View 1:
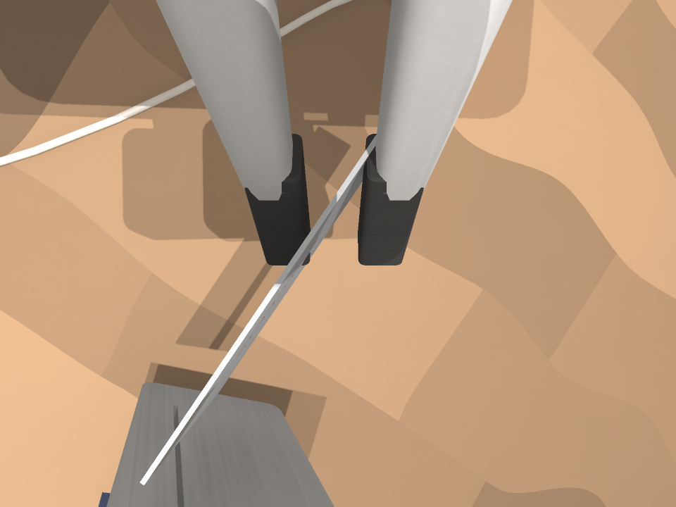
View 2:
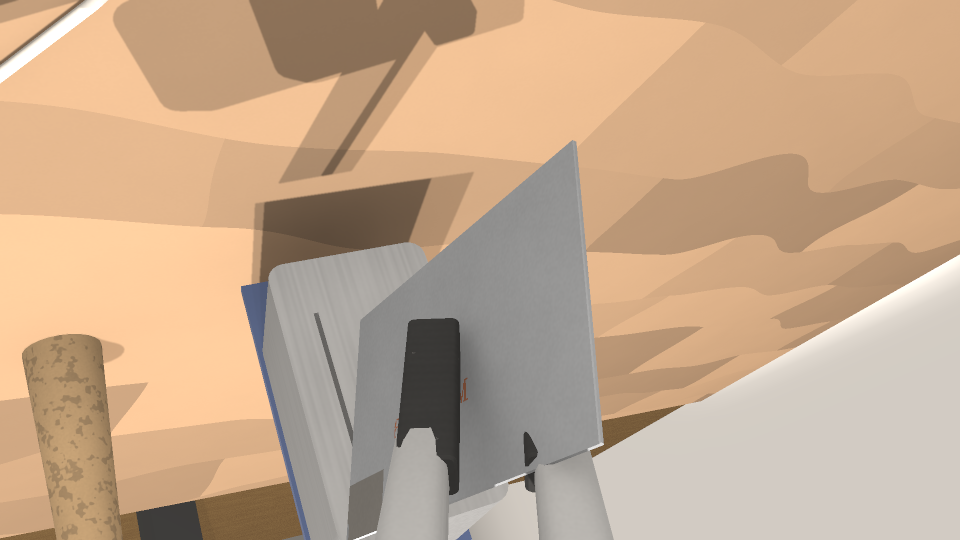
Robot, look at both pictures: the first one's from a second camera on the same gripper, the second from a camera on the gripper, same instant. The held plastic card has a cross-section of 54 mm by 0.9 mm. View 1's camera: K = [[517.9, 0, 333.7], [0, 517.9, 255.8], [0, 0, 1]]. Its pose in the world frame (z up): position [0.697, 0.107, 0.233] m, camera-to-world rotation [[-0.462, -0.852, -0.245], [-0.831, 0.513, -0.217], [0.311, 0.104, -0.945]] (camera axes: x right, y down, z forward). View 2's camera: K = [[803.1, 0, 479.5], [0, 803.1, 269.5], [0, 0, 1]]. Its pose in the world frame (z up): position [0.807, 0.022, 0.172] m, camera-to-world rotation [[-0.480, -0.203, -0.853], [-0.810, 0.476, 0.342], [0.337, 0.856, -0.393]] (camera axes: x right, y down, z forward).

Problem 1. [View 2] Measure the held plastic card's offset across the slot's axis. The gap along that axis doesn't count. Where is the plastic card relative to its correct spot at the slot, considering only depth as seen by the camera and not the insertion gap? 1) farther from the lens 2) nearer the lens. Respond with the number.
2
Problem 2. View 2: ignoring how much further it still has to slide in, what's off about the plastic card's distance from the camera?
it's too close
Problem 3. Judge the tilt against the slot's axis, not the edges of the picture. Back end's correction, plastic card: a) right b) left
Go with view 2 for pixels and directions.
b
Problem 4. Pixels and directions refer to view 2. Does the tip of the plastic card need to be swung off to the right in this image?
Yes.
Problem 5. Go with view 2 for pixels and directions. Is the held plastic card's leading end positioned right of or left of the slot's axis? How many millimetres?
4 mm right
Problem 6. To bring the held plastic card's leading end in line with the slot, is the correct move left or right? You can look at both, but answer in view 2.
Left
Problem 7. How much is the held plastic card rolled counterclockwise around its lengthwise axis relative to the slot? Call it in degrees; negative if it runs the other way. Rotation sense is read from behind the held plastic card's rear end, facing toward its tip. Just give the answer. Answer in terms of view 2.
-19
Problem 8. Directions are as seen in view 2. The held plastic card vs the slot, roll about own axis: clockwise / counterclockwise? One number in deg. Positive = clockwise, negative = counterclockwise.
19
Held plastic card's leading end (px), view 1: (188, 427)
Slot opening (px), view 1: (177, 448)
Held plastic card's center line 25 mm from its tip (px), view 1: (251, 334)
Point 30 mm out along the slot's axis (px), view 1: (214, 326)
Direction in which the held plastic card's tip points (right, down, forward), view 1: [-0.56, 0.83, 0.03]
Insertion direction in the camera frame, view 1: [-0.29, 0.96, 0.01]
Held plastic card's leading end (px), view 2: (355, 424)
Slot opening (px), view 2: (343, 408)
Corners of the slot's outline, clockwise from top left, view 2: (314, 317), (319, 316), (376, 510), (371, 511)
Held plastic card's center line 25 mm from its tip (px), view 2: (405, 392)
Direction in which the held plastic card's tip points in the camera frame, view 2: [-0.54, 0.41, 0.73]
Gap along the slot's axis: 8 mm
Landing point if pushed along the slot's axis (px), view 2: (350, 435)
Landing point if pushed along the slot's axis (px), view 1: (177, 463)
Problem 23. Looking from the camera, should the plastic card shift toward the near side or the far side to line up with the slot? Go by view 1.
Far side
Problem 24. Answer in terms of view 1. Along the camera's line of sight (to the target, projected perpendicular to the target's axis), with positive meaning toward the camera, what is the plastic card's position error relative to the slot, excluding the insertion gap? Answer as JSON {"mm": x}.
{"mm": 7}
